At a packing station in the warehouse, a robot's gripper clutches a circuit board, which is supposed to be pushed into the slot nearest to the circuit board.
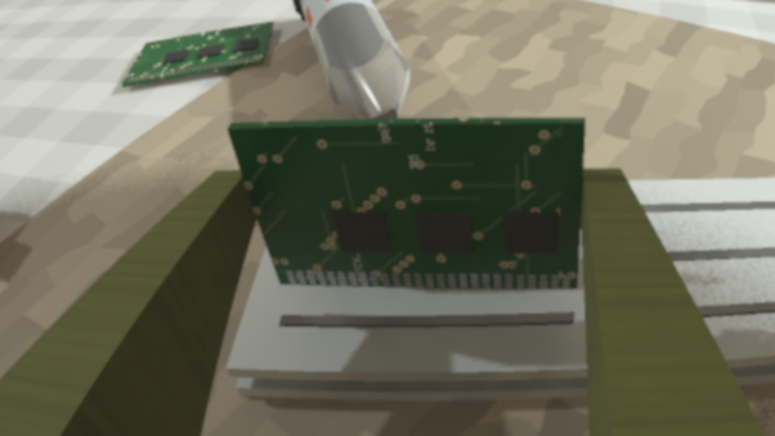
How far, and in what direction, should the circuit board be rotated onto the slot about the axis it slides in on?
3 degrees counterclockwise
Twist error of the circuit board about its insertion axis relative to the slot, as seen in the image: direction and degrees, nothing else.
clockwise 3°
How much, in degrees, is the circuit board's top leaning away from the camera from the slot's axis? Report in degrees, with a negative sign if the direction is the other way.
-1
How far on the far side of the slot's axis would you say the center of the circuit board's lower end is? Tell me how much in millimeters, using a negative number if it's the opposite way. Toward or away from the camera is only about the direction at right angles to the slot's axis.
1.6
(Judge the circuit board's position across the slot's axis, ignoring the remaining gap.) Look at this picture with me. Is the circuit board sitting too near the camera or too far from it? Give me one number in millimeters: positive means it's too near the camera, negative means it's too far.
-1.6 mm
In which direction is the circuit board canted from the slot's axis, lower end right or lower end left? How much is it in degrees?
1° right
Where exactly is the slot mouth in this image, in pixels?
(423, 321)
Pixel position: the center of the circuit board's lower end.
(423, 285)
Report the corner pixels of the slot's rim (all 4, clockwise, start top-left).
(281, 314), (574, 311), (575, 324), (278, 326)
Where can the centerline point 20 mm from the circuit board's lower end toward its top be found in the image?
(409, 200)
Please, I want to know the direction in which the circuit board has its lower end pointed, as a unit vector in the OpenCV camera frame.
[0.00, 0.77, 0.64]
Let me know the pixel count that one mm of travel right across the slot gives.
5.4
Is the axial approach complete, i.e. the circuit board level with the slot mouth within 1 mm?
No
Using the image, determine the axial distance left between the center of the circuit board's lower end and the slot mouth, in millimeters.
7.7
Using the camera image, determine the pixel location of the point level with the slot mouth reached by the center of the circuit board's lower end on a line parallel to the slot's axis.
(428, 314)
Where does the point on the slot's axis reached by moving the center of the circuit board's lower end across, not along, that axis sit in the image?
(419, 292)
